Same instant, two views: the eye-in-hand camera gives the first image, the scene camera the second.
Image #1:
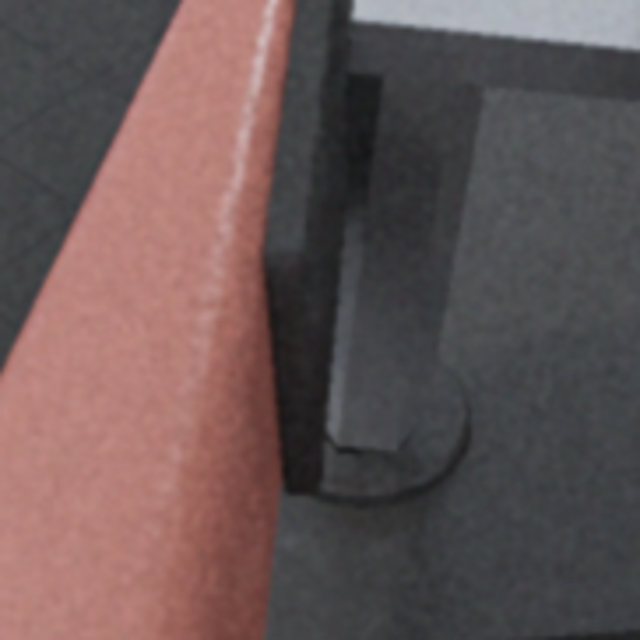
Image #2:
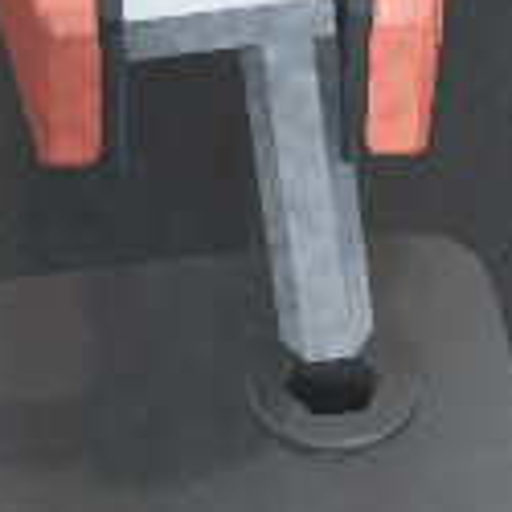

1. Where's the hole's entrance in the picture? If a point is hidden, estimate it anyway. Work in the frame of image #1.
[367, 411]

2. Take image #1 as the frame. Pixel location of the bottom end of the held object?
[368, 410]

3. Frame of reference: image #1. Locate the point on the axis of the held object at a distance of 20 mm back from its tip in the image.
[396, 218]

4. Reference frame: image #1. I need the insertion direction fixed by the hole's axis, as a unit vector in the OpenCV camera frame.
[0.00, 0.76, 0.65]

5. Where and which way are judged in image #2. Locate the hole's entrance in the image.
[332, 383]

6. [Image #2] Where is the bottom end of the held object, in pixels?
[328, 337]

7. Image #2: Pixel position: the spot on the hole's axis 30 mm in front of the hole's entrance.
[343, 132]

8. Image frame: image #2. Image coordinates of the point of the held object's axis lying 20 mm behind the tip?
[304, 159]

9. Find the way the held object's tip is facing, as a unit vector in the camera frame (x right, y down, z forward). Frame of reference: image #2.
[0.17, 0.70, 0.70]

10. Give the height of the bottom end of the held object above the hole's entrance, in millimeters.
3

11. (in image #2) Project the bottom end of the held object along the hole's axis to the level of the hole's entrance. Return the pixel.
[327, 361]

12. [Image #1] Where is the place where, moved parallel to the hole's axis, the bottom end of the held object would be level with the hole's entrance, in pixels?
[370, 440]

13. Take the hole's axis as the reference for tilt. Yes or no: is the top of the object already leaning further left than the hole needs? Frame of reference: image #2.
yes

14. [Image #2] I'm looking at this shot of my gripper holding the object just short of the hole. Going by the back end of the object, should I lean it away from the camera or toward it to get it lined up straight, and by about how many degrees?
Toward the camera, 4°

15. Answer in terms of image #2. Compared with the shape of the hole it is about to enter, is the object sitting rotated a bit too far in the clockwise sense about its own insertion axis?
Yes

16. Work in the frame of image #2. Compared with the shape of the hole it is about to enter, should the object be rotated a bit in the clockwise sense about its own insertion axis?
No

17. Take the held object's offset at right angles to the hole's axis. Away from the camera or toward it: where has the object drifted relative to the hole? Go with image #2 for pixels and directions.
Away from it

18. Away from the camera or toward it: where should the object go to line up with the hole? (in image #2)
Toward it

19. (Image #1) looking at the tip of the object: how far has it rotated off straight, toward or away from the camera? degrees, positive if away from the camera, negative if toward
+6°

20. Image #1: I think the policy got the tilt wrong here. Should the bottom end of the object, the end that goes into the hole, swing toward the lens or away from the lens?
toward
